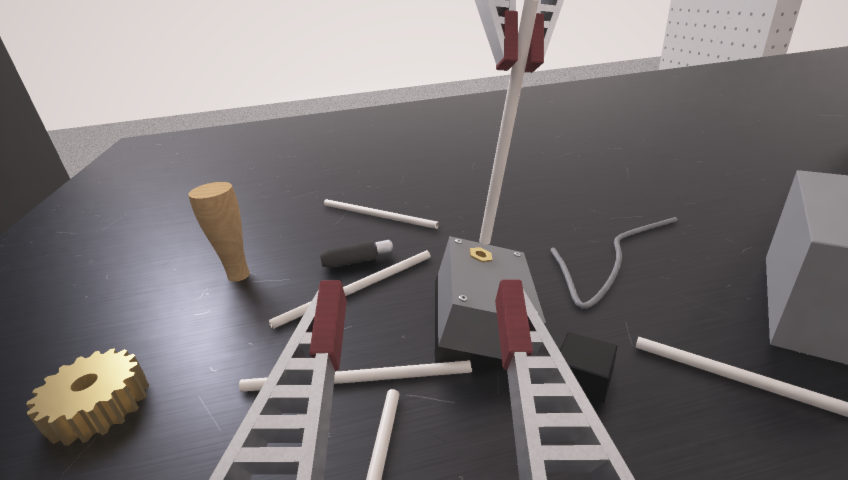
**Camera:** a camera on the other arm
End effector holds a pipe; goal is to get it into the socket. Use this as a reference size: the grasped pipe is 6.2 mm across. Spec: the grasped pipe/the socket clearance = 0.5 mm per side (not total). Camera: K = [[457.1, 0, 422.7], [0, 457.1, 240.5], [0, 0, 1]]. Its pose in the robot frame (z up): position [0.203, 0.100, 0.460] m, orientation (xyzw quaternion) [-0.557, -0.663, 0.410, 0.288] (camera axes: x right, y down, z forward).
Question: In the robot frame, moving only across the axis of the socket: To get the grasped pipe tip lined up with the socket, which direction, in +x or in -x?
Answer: -x
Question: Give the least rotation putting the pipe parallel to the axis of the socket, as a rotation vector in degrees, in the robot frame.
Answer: [-7, -2, 0]
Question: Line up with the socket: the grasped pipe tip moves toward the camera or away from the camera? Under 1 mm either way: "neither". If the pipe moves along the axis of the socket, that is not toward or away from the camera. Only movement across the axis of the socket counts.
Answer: Away
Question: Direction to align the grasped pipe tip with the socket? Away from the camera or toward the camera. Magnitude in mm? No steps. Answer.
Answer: Away, 9 mm
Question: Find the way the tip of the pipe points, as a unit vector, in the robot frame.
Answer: [0.02, -0.17, -0.99]
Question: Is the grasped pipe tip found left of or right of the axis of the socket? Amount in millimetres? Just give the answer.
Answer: 0 mm
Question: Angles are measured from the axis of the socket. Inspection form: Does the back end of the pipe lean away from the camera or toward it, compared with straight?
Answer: The back end leans 3° toward the camera.
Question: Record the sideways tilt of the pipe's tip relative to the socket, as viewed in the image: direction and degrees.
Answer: Right, 7°
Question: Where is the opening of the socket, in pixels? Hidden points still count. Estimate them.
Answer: (481, 253)
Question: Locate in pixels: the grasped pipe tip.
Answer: (484, 241)
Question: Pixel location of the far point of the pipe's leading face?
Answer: (485, 239)
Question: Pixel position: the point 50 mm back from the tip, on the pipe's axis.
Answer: (500, 159)
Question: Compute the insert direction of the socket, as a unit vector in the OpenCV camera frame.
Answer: [-0.23, 0.84, 0.49]
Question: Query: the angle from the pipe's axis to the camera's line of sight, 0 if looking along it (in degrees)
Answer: 60°
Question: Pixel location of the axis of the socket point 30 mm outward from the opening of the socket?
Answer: (496, 210)
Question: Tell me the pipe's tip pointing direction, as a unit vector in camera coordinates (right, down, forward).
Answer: [-0.10, 0.85, 0.51]
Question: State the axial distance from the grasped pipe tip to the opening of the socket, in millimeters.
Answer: 13 mm
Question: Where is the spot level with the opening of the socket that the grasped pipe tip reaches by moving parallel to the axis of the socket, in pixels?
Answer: (478, 260)
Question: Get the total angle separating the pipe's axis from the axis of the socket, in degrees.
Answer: 8°
